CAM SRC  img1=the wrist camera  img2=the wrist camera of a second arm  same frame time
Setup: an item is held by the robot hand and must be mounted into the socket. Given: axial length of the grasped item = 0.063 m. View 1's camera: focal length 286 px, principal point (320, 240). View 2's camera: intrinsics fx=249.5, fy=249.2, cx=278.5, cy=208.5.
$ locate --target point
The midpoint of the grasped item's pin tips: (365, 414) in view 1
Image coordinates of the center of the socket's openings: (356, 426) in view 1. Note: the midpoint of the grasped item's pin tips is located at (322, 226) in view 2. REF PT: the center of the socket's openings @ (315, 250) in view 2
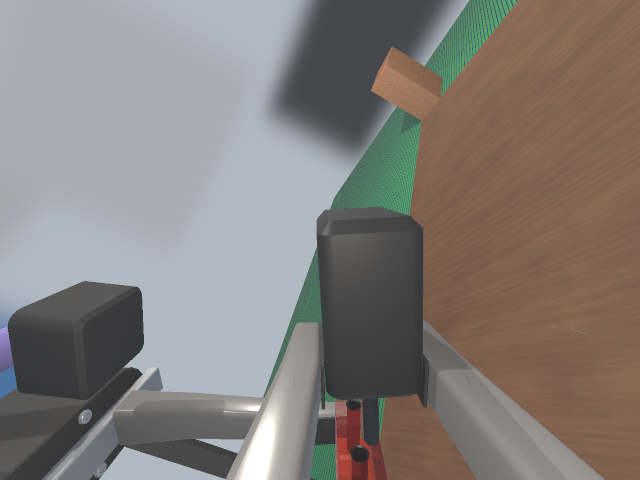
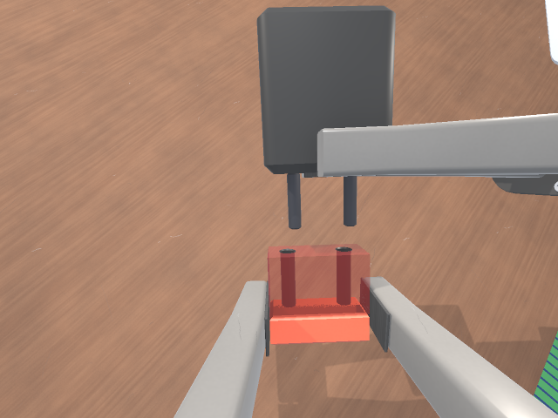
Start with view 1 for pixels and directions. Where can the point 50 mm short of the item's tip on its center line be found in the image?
(360, 257)
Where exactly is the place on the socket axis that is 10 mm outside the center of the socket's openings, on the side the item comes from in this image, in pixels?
(356, 399)
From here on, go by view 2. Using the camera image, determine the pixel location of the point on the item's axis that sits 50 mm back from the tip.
(320, 70)
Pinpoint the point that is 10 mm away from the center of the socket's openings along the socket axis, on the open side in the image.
(315, 220)
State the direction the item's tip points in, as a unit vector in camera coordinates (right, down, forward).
[0.04, 0.99, 0.16]
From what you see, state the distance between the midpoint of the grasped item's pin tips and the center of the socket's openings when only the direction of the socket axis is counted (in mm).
7.4 mm
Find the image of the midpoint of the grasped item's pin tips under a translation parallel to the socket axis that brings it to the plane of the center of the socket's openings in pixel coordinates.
(322, 247)
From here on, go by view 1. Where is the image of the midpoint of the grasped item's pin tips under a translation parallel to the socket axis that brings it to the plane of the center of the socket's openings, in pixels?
(365, 434)
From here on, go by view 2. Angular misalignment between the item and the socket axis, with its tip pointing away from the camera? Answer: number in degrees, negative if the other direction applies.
2.4
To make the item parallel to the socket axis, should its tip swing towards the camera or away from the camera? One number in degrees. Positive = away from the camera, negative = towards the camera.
-2.4
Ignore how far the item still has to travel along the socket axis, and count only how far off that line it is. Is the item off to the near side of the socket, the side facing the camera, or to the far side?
far
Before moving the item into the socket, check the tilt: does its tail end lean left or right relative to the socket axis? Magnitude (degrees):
left, 0.3°
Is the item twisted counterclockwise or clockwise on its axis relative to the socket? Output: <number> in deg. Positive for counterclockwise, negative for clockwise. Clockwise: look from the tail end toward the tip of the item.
1.7
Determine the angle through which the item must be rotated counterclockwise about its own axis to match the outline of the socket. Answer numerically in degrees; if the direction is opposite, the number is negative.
-1.7
